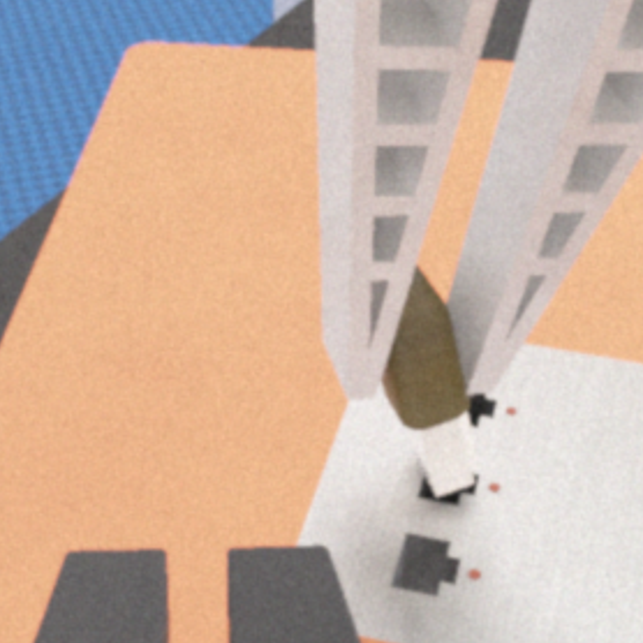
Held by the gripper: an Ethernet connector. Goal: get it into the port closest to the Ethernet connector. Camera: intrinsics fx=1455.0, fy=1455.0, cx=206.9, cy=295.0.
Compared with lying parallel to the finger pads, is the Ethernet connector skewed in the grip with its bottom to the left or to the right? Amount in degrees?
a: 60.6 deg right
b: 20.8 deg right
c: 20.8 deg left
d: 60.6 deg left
b

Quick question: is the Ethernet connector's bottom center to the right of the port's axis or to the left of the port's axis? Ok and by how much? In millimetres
0.1 mm left

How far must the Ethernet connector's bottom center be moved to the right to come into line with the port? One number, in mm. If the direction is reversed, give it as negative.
0.1

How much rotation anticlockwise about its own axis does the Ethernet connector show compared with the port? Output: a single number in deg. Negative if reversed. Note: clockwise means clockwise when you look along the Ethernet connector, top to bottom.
30.2

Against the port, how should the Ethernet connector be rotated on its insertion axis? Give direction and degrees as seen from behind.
Clockwise 30.2°

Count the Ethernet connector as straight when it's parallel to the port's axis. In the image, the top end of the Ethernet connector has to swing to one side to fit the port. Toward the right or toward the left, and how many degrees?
Toward the right, 15.5°

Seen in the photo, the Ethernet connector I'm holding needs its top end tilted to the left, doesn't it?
No

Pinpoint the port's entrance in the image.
(443, 478)

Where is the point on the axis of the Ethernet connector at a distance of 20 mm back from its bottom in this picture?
(420, 376)

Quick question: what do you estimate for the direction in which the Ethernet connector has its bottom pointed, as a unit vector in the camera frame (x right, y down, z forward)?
[0.27, 0.83, 0.49]

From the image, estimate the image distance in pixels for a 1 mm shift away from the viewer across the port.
4.0

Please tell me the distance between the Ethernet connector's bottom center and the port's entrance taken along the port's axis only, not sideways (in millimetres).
1.6

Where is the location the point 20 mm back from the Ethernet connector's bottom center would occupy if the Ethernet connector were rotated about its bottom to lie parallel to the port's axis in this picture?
(454, 378)

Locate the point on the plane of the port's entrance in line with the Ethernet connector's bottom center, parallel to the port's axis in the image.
(443, 478)

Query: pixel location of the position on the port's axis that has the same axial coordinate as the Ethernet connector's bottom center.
(444, 471)

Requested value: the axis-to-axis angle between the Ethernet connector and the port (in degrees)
15.6
